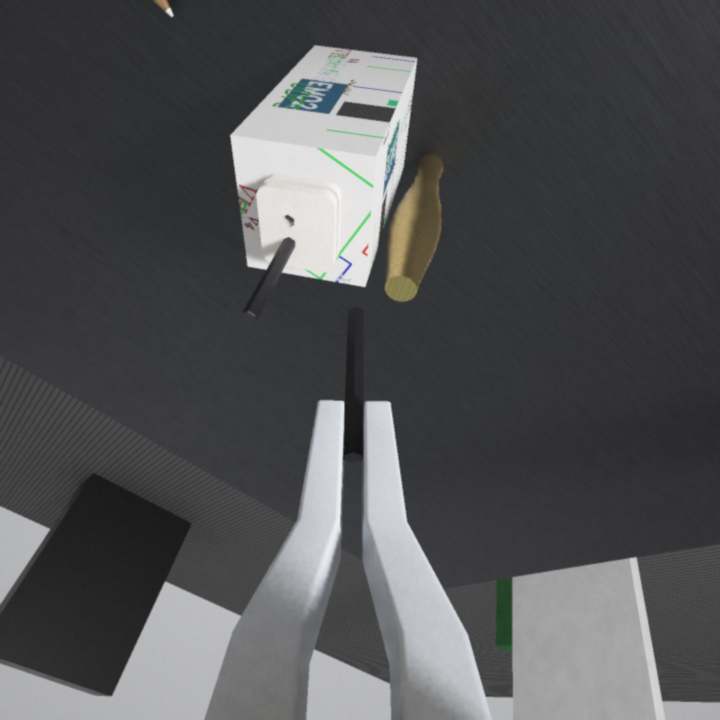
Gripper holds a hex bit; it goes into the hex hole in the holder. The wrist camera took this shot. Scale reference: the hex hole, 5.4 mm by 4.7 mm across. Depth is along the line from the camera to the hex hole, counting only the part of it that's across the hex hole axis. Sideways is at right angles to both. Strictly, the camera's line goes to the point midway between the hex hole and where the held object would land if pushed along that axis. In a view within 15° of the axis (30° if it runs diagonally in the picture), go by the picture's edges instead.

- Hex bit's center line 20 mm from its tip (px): (354, 363)
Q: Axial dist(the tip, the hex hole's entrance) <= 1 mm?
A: No
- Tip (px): (355, 312)
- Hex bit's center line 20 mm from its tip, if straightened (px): (339, 362)
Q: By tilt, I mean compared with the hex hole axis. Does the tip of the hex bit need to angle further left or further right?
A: Further right
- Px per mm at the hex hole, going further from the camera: 2.3
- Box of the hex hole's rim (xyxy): [281, 214, 294, 227]
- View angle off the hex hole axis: 36°
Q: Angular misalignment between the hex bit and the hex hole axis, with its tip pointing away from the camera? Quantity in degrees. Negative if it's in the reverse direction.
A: 5
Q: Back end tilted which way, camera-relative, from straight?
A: Toward the camera.
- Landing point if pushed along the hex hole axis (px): (381, 232)
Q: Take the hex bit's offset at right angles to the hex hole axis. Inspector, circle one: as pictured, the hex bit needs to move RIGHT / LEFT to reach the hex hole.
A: Left
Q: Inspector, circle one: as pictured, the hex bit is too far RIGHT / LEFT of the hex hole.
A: Right
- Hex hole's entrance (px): (288, 221)
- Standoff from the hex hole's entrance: 43.0 mm
